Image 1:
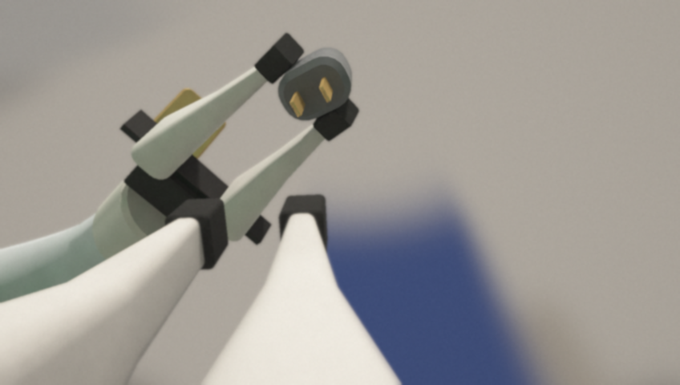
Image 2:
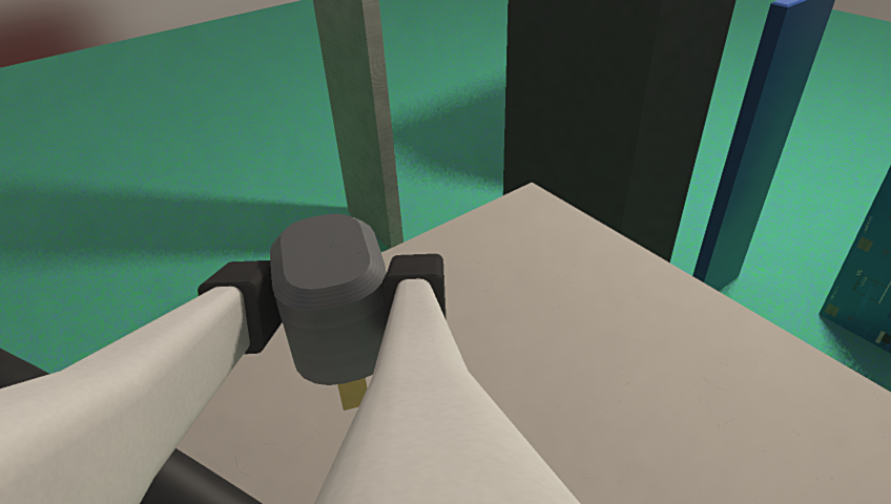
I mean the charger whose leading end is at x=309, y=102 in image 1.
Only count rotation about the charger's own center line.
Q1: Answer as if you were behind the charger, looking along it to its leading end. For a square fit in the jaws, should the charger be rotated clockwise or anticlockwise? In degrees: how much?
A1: Clockwise, 15°
